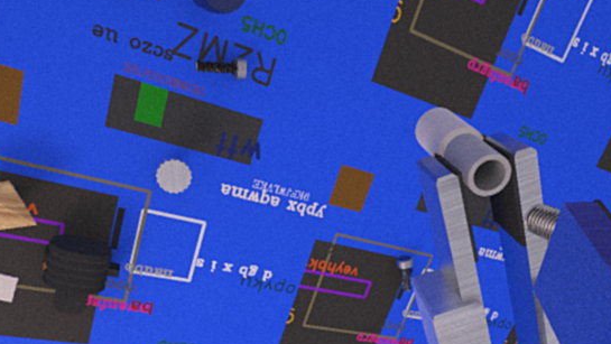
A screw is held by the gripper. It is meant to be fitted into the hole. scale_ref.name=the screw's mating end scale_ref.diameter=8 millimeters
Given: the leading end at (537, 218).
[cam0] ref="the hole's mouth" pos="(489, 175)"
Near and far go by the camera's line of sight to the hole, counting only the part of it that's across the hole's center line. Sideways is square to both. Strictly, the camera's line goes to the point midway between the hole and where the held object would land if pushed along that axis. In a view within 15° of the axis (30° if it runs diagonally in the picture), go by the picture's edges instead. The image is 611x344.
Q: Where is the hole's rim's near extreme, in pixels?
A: (478, 166)
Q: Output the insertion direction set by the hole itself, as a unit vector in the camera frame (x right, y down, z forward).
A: [-0.09, -0.51, 0.86]
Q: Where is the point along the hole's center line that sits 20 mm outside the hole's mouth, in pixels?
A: (522, 203)
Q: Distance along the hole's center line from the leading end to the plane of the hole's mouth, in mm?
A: 18 mm
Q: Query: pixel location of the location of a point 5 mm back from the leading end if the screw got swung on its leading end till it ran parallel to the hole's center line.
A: (547, 226)
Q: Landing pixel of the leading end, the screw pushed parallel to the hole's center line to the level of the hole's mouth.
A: (507, 191)
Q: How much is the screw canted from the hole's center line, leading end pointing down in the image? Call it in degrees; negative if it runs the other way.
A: +11.2
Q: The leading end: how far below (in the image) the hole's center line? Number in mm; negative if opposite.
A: 0
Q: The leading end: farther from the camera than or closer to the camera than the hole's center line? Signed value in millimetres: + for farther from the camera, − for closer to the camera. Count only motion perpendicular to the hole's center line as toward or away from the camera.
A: +8
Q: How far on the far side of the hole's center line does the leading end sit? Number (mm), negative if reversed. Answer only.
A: +8
